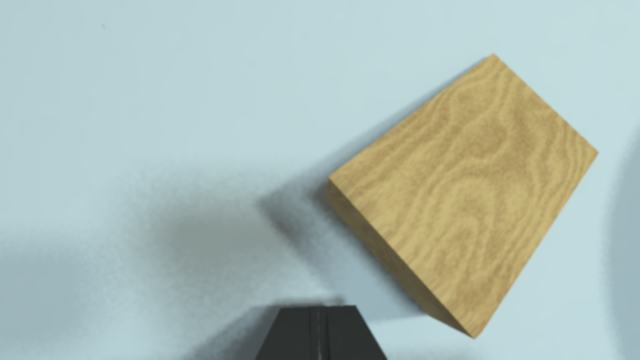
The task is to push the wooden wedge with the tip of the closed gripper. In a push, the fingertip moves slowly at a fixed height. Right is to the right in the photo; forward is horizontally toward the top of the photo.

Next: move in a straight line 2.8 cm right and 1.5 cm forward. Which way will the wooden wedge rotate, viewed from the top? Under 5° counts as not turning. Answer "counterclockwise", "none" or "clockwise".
counterclockwise

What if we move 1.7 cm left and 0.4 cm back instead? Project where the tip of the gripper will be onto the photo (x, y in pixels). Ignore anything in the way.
[254, 329]

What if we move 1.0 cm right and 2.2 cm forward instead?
[354, 228]

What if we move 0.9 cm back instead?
[318, 347]

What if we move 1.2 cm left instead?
[271, 312]
